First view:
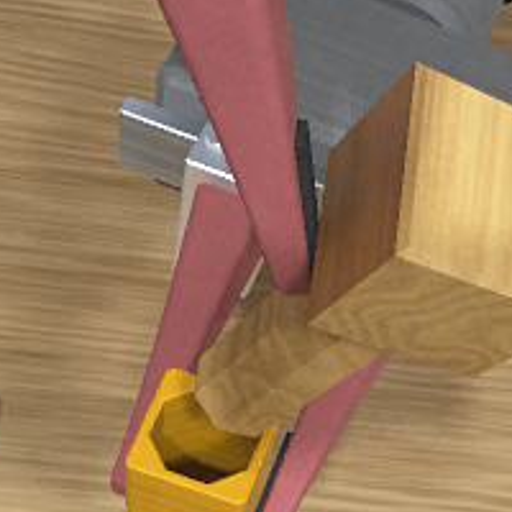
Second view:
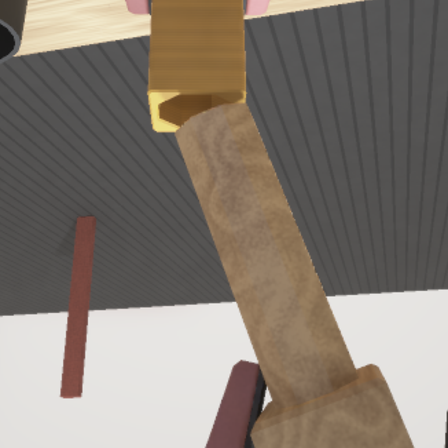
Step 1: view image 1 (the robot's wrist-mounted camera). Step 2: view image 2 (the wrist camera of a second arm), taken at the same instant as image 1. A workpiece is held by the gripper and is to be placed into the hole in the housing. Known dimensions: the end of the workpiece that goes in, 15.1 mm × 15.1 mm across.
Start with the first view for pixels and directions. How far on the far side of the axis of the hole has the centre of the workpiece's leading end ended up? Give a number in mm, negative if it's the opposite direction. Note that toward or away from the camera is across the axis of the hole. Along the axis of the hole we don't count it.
6.2
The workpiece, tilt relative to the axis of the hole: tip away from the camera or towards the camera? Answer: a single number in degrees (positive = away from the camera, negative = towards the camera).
11
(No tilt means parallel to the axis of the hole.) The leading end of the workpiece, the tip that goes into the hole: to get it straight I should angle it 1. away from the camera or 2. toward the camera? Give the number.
2
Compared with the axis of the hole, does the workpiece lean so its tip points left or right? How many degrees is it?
left, 18°
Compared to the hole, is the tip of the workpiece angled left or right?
Left.
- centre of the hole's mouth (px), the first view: (205, 433)
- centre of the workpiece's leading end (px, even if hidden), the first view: (241, 389)
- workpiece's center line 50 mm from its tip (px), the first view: (388, 277)
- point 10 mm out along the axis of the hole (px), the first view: (209, 402)
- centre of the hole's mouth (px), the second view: (197, 113)
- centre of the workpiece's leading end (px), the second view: (212, 120)
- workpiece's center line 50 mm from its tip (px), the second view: (311, 376)
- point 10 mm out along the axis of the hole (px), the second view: (196, 157)
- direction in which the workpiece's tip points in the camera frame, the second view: [-0.35, -0.89, 0.31]
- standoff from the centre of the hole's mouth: 5.0 mm
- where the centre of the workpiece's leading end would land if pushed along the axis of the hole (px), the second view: (212, 98)
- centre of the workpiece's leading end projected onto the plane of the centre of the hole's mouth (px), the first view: (238, 404)
